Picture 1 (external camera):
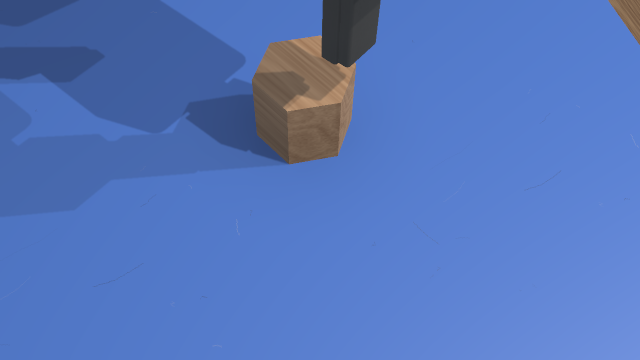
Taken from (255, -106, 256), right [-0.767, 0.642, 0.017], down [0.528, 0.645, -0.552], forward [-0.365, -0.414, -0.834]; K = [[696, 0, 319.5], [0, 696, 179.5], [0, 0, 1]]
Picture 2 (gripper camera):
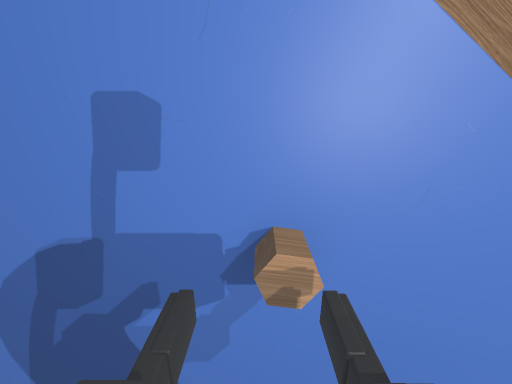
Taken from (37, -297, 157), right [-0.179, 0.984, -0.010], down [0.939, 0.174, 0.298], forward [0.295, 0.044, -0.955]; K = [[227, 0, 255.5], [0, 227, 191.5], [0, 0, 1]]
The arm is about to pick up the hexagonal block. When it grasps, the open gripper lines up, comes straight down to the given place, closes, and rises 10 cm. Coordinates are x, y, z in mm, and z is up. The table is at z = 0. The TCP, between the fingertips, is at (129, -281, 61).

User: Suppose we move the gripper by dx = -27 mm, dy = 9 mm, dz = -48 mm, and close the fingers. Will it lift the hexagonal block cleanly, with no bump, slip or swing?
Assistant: No
